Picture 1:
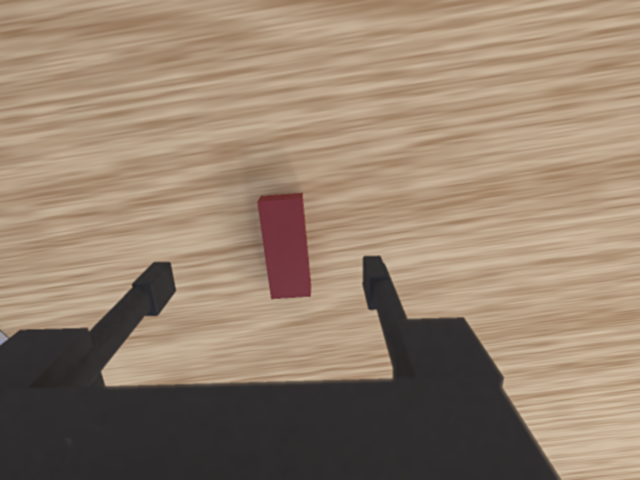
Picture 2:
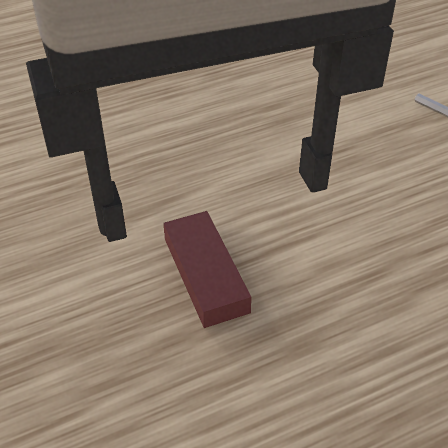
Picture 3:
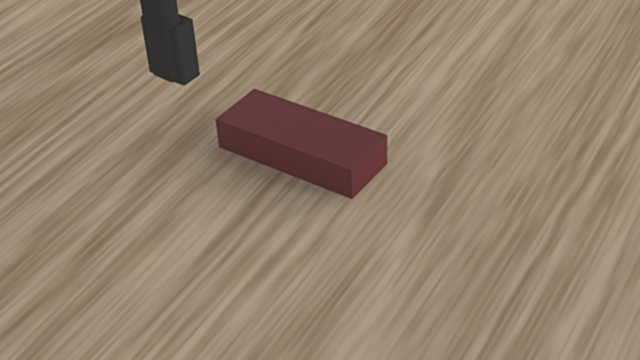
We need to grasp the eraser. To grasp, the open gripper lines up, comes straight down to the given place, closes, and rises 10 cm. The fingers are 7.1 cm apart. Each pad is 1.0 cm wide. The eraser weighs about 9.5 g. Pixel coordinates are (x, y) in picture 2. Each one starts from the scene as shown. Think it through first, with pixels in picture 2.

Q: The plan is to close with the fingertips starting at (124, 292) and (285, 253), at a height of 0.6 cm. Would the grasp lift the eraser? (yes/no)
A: Way in: clear.
The fingers overlap it by 0.6 cm from their tips.
Width at the pads: 2.0 cm
Once gripped, the pads press on it head-on.
Weight: about 9.5 g
Center of mass: (205, 266), 0.3 cm horizontally from the middle of where it's gripped
The pads can hold that.
Answer: yes

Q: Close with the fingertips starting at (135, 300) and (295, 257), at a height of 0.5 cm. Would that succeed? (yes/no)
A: Way in: clear.
The fingers overlap it by 0.6 cm from their tips.
Width at the pads: 2.0 cm
Once gripped, the pads press on it head-on.
Weight: about 9.5 g
Center of mass: (205, 266), 0.8 cm horizontally from the middle of where it's gripped
The pads can hold that.
Answer: yes

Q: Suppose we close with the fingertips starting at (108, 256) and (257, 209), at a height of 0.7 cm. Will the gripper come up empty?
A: Way in: clear.
The fingers overlap it by 0.4 cm from their tips.
Width at the pads: 2.0 cm
Once gripped, the pads press on it head-on.
Weight: about 9.5 g
Center of mass: (205, 266), 2.2 cm horizontally from the middle of where it's gripped
The pads can hold that.
Answer: No.
